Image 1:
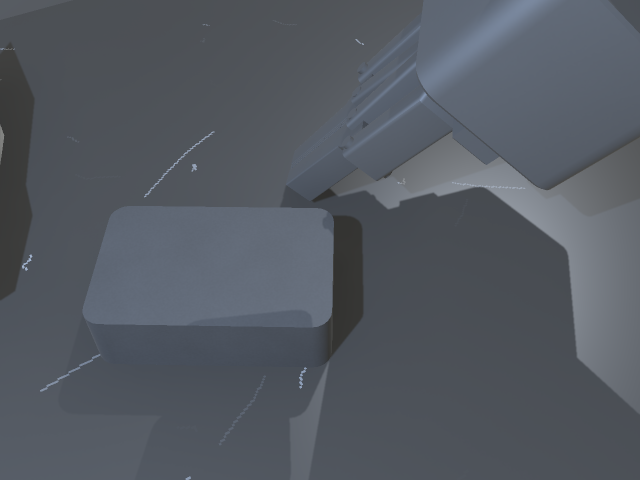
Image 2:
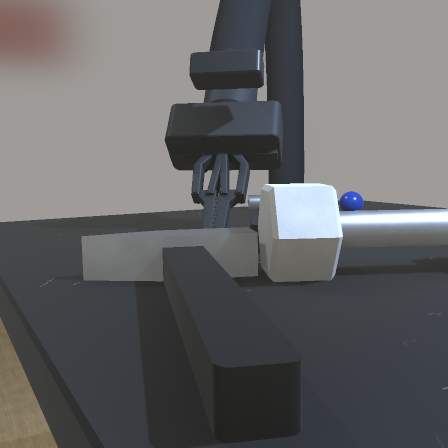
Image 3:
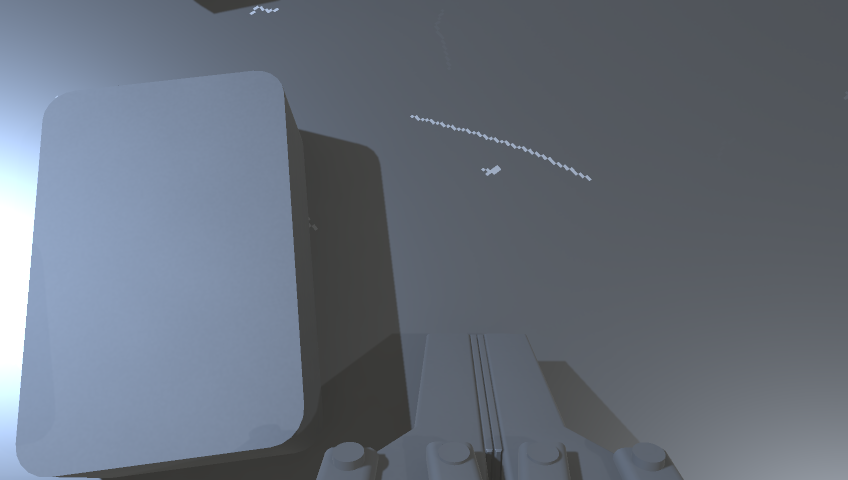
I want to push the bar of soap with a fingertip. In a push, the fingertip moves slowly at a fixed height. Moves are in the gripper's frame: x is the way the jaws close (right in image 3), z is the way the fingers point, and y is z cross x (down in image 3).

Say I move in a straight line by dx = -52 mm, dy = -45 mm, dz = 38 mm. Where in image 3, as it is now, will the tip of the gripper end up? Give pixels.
(253, 113)

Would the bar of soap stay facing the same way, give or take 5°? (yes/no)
no
